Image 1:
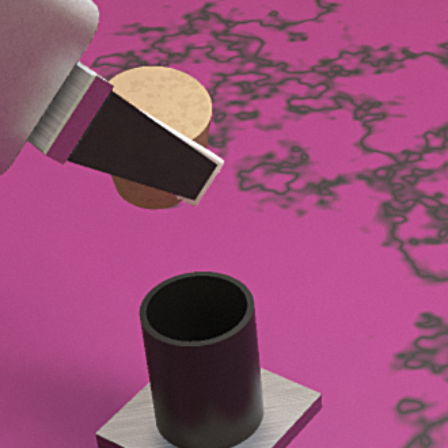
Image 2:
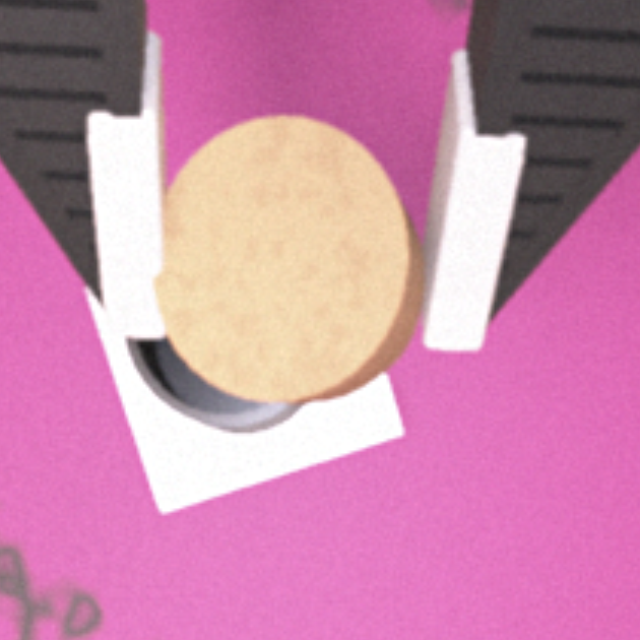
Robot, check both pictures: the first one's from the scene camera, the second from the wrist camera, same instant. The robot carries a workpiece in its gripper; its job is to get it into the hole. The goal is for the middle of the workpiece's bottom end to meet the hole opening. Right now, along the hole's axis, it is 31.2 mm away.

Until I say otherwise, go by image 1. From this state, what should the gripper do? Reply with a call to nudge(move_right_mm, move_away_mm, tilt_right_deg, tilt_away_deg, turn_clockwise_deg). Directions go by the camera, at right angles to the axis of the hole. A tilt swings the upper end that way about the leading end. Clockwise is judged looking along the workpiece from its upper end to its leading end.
nudge(6.7, -14.9, -6, 14, 0)
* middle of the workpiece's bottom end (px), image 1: (153, 179)
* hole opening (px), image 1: (196, 307)
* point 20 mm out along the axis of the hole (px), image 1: (189, 247)
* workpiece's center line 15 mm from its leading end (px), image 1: (154, 139)
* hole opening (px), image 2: (224, 319)
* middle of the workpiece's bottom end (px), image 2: (340, 303)
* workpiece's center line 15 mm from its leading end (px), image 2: (307, 281)
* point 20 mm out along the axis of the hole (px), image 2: (212, 301)
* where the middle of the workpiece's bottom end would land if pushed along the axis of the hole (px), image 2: (338, 331)
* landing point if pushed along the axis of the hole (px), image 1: (166, 275)
